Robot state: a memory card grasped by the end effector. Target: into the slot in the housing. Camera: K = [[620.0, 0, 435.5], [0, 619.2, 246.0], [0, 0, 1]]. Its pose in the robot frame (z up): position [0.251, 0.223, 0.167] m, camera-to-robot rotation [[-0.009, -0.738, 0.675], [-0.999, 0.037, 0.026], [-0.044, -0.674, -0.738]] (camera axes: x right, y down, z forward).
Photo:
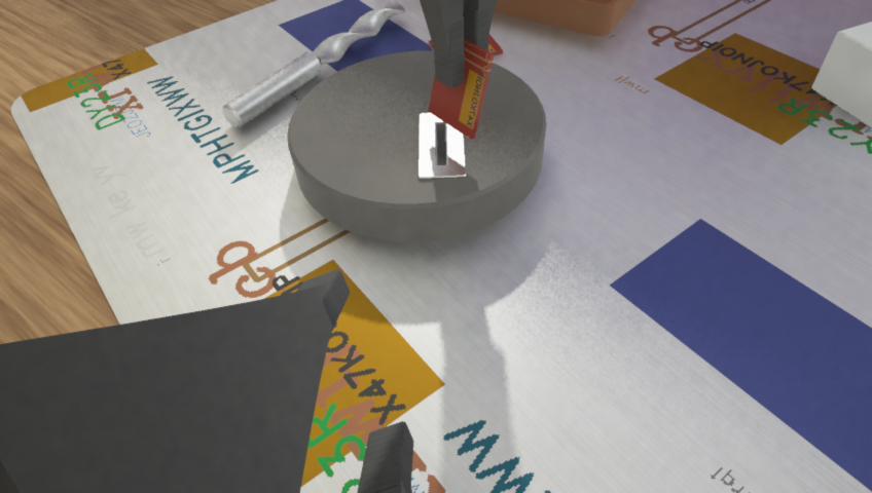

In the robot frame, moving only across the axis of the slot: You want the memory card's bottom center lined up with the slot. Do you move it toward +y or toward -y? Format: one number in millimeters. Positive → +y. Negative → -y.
3.8

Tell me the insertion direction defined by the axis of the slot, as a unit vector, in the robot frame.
[0.00, 0.00, -1.00]

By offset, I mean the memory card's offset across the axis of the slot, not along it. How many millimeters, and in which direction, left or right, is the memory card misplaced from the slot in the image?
3.8 mm, right

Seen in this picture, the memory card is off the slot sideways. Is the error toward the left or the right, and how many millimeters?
Toward the right, 3.8 mm
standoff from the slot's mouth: 6.5 mm

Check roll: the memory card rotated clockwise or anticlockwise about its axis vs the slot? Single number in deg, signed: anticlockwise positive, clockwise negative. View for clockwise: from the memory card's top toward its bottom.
41

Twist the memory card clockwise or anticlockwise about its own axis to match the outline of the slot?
clockwise
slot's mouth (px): (441, 142)
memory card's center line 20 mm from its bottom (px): (461, 74)

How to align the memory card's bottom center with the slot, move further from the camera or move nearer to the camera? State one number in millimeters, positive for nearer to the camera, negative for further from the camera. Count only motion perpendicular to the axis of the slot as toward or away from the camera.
2.1

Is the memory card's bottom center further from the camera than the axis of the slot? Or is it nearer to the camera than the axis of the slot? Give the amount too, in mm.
2.1 mm further
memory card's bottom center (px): (450, 124)
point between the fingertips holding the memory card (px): (461, 75)

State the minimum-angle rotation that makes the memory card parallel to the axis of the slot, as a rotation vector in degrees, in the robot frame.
[-13, -10, 0]

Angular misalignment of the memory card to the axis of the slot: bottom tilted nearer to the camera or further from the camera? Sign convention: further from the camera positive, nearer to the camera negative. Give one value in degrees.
-10

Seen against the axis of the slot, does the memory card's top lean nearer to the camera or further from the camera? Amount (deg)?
10° further
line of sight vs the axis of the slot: 52°

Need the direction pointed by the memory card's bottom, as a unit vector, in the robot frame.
[-0.17, 0.22, -0.96]
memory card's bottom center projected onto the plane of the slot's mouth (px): (451, 138)
